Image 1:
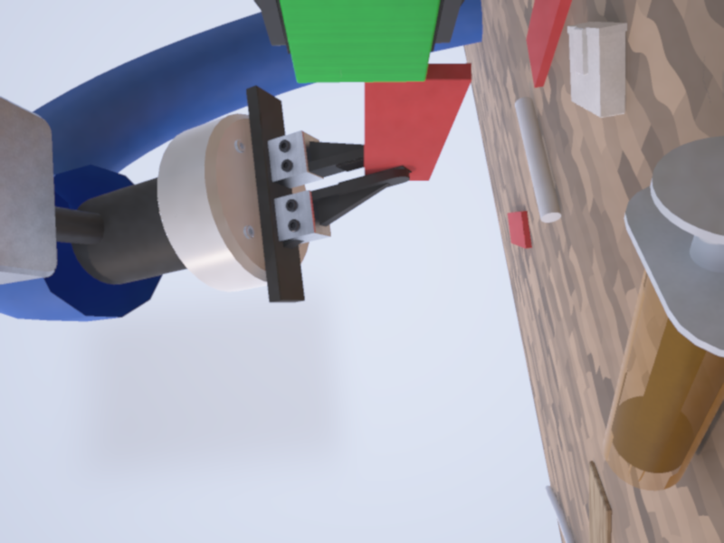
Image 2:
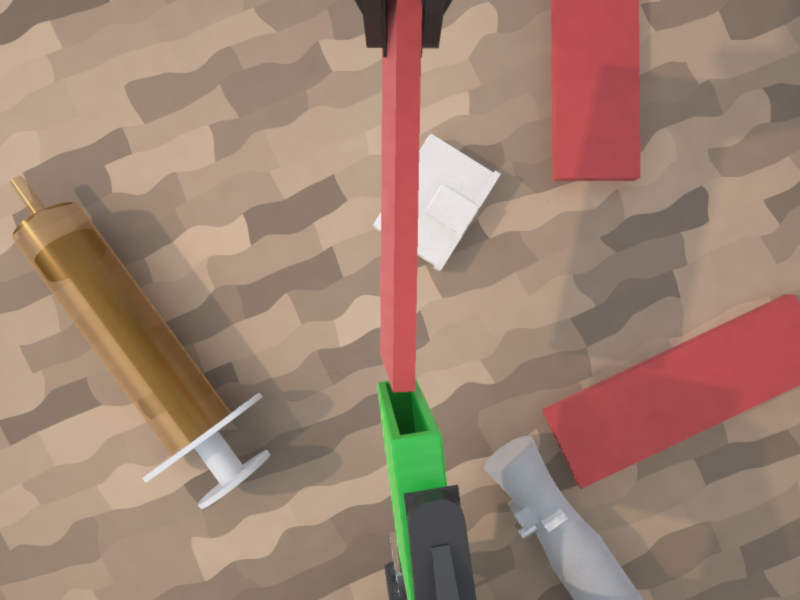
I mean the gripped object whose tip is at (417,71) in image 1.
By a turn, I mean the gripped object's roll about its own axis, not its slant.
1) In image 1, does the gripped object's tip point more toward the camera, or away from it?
Toward
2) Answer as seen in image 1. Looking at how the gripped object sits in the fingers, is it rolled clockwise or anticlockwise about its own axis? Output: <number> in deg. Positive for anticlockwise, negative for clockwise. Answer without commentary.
-7
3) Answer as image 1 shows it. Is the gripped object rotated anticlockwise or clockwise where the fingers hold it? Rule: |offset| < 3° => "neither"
Clockwise
